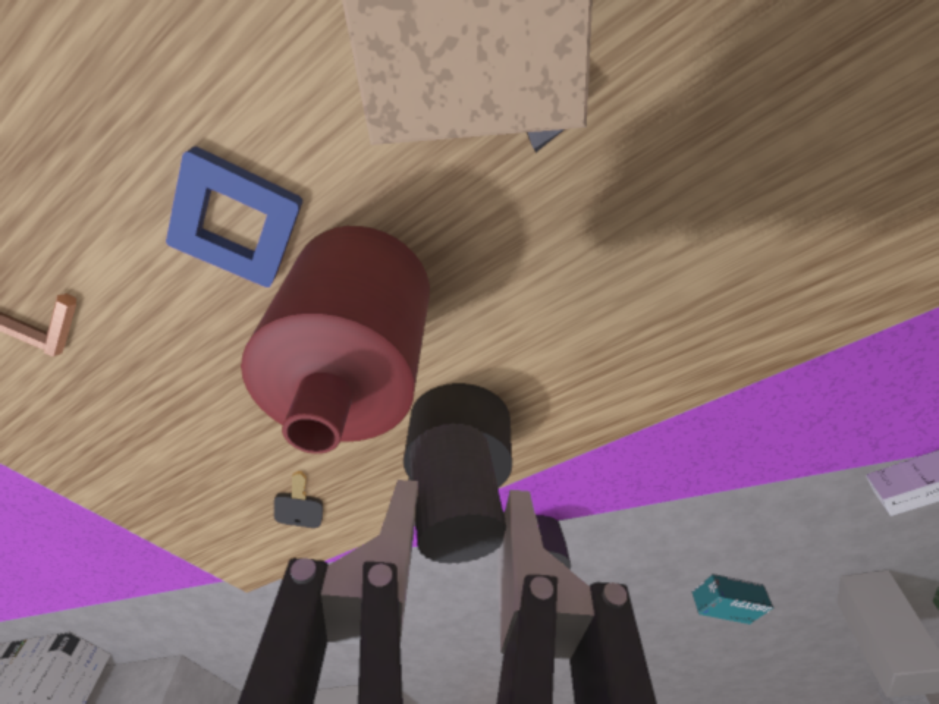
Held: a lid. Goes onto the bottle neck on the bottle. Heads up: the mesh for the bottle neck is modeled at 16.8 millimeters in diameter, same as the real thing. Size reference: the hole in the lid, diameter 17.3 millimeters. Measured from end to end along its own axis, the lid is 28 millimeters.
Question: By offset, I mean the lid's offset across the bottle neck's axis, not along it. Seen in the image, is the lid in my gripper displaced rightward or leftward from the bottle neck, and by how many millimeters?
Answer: Rightward, 39 mm
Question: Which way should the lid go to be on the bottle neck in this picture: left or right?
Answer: left
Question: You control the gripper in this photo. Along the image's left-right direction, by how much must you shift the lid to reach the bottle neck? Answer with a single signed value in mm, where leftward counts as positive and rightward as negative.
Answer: +39 mm
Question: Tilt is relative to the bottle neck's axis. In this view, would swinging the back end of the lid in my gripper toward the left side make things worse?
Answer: No
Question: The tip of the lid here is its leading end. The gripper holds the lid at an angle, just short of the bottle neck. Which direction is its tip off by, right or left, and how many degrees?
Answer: Left, 10 degrees
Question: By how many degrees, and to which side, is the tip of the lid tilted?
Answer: 10° to the left
